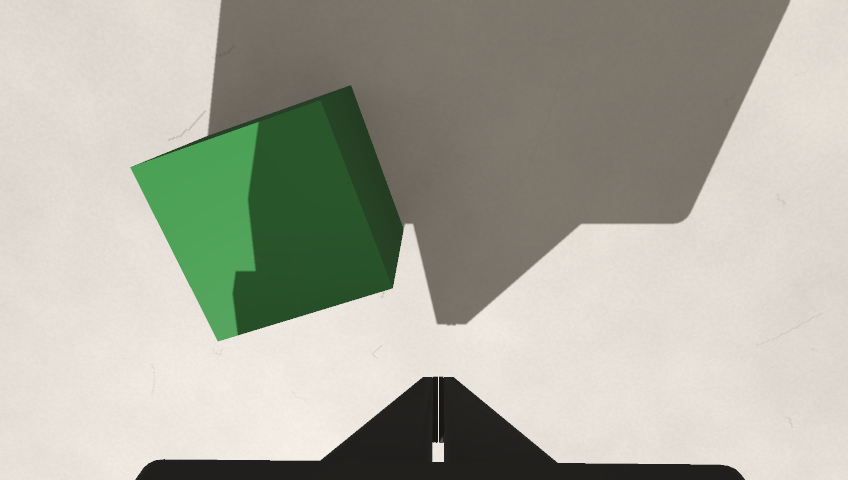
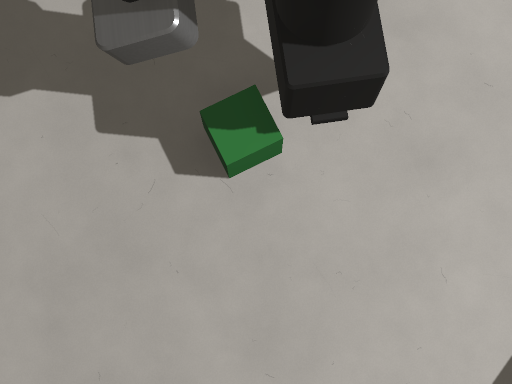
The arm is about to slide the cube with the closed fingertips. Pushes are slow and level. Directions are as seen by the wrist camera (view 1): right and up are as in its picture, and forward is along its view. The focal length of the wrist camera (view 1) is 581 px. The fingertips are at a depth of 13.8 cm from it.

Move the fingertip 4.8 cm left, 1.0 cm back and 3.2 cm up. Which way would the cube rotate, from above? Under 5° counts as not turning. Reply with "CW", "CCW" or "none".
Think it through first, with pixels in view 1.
The push goes from [438, 386] to [221, 254].
In view 1, it goes mostly left.
The center of mass is at [289, 203]. Projected to the push's height, it's at [294, 198].
The push's line passes below the center of mass.
Pushing left, below the center of mass, turns it clockwise.
Answer: CW
